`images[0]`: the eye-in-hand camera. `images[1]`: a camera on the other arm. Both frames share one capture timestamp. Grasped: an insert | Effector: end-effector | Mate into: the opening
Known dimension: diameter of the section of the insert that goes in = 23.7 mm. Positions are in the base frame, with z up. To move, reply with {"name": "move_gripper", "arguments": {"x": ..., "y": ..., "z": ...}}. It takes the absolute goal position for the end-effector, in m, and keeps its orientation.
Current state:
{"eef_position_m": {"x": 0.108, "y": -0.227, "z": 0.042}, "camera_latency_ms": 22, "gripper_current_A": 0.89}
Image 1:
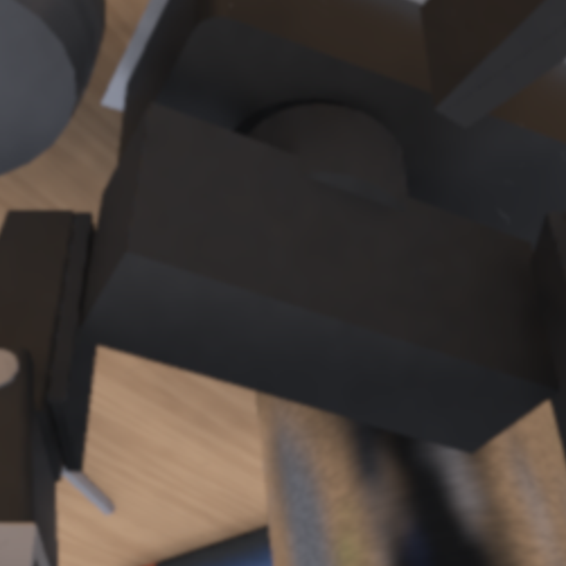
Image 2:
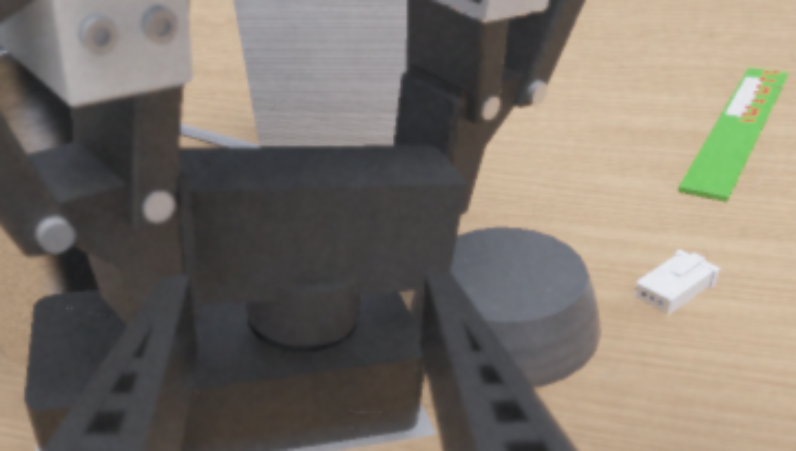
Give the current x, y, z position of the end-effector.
{"x": 0.108, "y": -0.227, "z": 0.042}

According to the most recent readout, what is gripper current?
0.89 A

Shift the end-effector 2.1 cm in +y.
{"name": "move_gripper", "arguments": {"x": 0.108, "y": -0.206, "z": 0.042}}
